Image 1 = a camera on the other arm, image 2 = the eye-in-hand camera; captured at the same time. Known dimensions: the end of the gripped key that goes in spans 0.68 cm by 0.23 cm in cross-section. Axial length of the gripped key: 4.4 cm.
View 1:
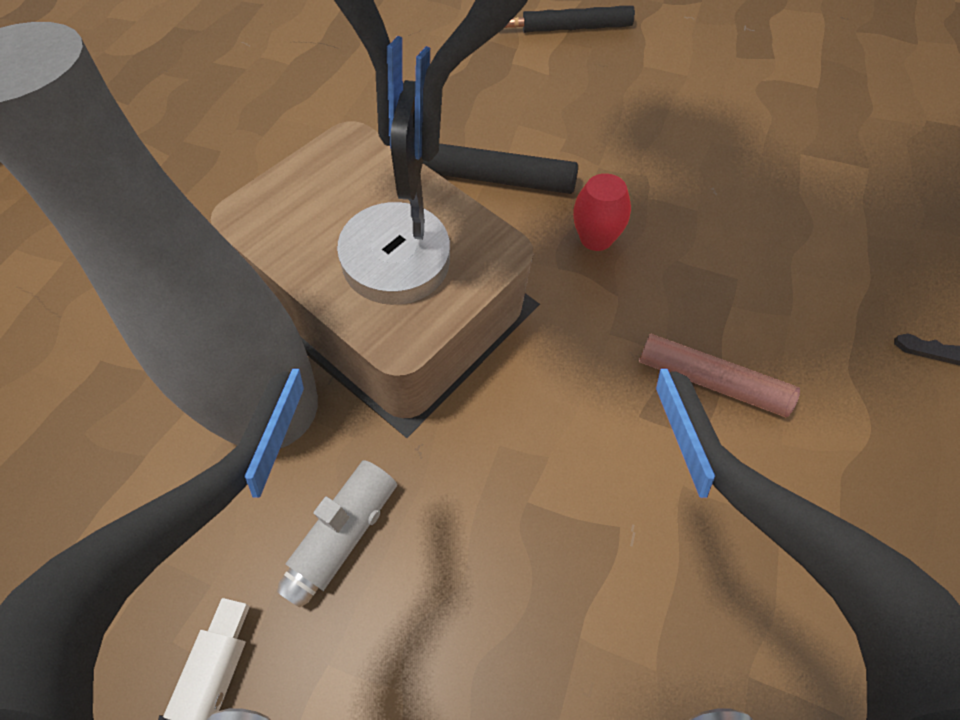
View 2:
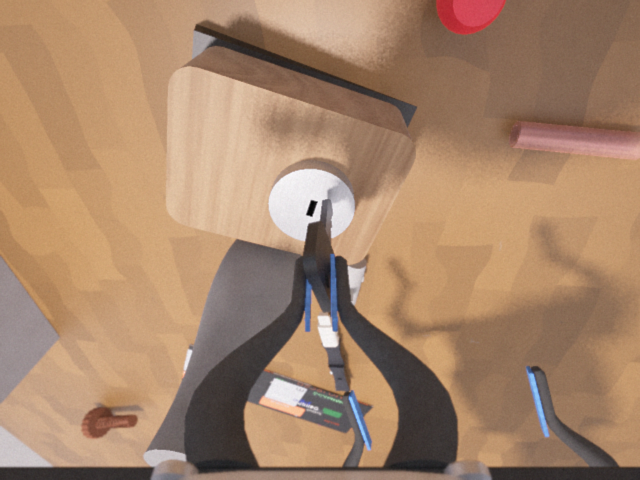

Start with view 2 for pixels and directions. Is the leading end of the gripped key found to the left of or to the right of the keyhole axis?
right

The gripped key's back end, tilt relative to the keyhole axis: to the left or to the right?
left

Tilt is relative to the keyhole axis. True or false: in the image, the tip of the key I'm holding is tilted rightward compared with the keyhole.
True

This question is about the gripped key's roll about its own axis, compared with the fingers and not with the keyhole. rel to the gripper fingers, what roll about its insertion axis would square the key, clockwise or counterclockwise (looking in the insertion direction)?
clockwise

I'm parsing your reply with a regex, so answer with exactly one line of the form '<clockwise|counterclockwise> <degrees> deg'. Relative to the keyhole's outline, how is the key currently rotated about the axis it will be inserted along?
counterclockwise 34 deg

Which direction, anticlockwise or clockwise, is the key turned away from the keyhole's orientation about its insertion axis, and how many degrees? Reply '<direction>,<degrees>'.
anticlockwise,34

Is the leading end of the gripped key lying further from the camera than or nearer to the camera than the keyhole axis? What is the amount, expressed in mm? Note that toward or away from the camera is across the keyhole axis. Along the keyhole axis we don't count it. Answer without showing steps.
nearer, 4 mm

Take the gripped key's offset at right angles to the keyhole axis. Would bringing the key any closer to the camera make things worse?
Yes
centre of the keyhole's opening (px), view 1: (394, 244)
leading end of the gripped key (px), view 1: (419, 236)
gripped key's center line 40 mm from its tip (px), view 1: (406, 116)
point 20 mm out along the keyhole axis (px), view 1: (387, 194)
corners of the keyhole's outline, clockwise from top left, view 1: (381, 249), (399, 234), (406, 239), (388, 255)
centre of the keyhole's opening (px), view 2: (311, 208)
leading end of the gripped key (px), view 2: (328, 202)
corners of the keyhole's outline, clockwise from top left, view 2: (310, 199), (318, 201), (312, 217), (305, 215)
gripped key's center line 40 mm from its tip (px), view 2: (321, 283)
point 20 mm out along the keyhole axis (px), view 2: (308, 242)
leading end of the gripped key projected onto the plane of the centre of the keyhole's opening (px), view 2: (328, 199)
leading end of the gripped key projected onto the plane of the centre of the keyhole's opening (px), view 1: (419, 242)

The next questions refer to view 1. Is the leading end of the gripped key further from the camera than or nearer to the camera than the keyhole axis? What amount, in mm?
0 mm

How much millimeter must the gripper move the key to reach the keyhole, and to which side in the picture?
7 mm to the left

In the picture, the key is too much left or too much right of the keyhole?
Too much right
